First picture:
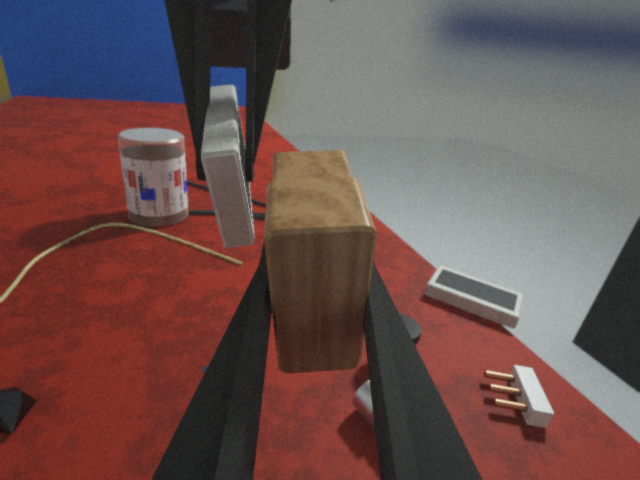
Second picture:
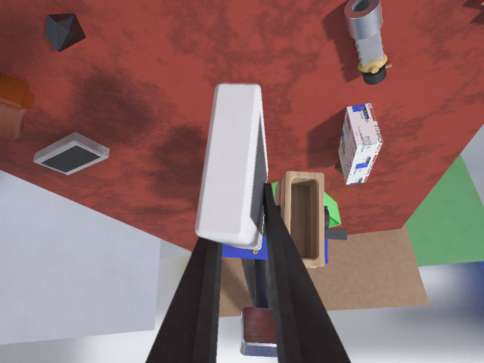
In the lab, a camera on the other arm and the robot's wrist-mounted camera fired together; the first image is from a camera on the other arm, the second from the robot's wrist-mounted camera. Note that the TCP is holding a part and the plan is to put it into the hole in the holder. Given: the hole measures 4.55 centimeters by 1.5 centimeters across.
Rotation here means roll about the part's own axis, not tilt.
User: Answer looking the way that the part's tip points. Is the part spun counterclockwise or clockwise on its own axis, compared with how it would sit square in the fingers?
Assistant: Clockwise
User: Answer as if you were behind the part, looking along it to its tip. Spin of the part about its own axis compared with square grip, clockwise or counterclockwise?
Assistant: Clockwise
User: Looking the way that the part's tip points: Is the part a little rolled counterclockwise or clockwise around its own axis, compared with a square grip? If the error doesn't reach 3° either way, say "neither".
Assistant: Clockwise
